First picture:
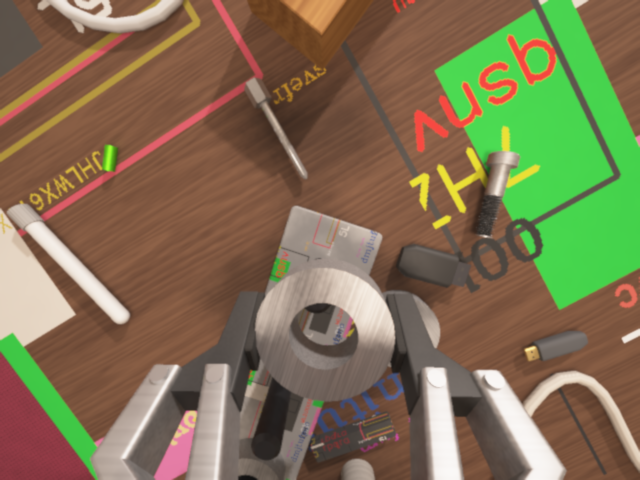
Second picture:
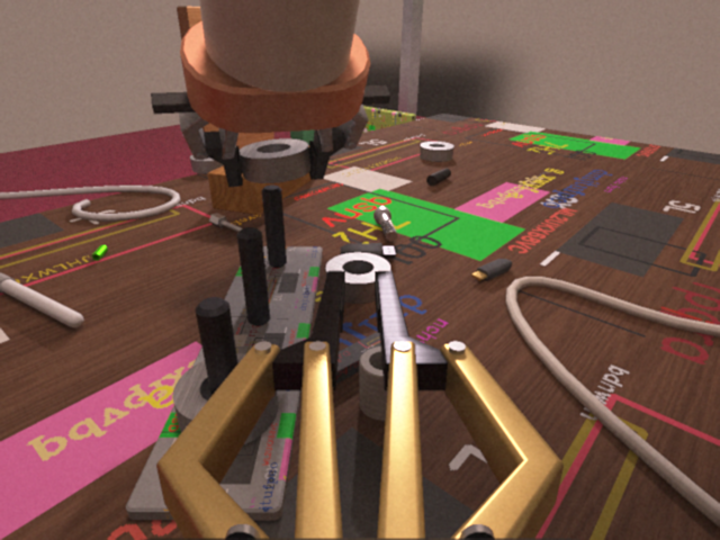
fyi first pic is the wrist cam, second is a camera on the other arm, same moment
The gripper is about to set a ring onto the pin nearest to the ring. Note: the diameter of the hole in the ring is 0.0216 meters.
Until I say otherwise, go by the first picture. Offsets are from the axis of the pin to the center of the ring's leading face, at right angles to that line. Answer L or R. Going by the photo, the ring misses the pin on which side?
R
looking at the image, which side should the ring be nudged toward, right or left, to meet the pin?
left
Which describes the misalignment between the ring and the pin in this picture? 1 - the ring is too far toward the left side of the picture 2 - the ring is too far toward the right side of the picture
2
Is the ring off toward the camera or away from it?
away
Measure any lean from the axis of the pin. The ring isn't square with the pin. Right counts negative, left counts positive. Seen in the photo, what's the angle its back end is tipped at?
4.1°
